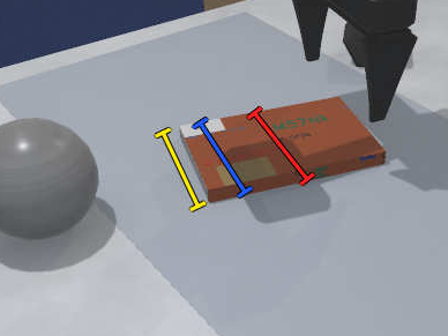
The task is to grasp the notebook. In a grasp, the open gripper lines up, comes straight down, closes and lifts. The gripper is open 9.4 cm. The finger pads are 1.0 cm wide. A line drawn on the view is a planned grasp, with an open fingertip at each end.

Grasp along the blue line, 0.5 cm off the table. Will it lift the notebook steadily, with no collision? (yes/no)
yes
